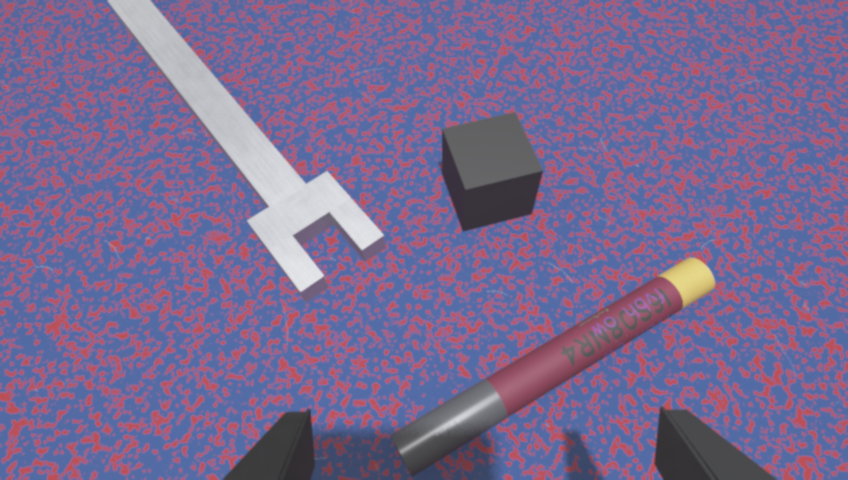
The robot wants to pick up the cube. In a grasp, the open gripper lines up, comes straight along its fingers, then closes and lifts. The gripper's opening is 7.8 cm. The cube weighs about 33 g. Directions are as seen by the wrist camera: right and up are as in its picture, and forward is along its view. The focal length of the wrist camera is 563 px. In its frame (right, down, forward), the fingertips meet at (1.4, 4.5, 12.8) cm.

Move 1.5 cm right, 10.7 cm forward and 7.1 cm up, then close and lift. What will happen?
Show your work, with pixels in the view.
Open fingertips: (400, 177) and (587, 174)
Their height above the table: 2.8 cm
Way in: clear.
The fingers overlap it by 1.1 cm from their tips.
Width at the pads: 3.5 cm
Once gripped, the pads press on it about 5° from head-on.
Weight: about 33 g
Center of mass: (488, 172)
The pads can hold that.
Answer: It's held firmly, and lifts cleanly.
